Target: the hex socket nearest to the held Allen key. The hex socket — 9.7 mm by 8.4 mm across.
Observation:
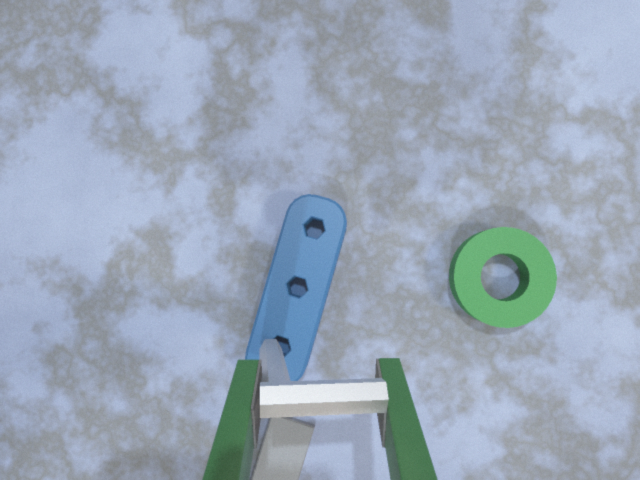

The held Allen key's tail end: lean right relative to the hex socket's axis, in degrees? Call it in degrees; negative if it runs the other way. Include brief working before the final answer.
Leading end at (270, 348)
50 mm back along its center line: (274, 373)
If it were straight, that would be at (245, 374)
The difference has a component of 28.4 px right
At about 3.05 px/mm, that's 28.4 / 3.05 = 9.3 mm
Its tail end leans asin(9.3 / 50) = 11° that way, so its leading end points left
Final answer: 11
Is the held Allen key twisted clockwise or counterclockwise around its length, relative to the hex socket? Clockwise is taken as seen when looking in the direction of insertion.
Counterclockwise
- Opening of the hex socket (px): (279, 346)
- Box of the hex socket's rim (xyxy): [269, 336, 290, 357]
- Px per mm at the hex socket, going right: 2.3
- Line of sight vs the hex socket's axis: 12°
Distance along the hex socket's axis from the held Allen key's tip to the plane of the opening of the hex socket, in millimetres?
Unclear when looking along the axis: about 0 to 6 mm. A side view would help.
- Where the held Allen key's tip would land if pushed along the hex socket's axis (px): (270, 348)
